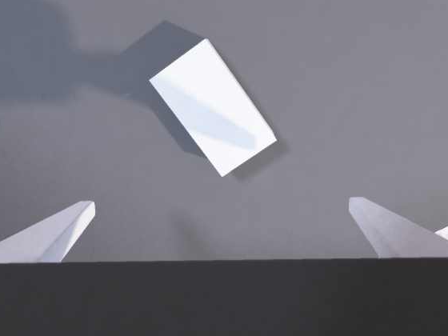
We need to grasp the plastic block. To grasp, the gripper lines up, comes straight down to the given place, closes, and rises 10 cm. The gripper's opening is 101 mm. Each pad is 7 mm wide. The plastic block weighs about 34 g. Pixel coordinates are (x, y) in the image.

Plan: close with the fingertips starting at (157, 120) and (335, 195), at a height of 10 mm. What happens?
A finger catches its edge, and pushes it aside.
